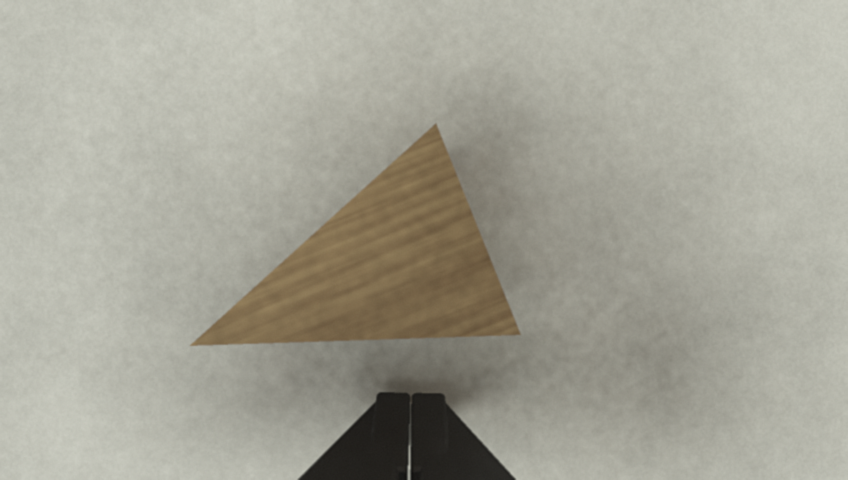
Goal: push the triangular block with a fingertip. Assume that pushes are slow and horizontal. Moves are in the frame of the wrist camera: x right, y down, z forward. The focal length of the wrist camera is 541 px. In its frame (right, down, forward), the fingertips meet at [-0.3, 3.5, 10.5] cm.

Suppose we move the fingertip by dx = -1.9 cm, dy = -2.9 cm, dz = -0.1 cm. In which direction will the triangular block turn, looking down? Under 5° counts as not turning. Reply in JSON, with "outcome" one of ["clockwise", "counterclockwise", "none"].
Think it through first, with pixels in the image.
The push goes from [410, 419] to [313, 268].
In the image, it goes mostly up.
The center of mass is at [389, 261]. Projected to the push's height, it's at [392, 258].
The push's line passes left of the center of mass.
Pushing up, left of the center of mass, turns it clockwise.
Answer: {"outcome": "clockwise"}
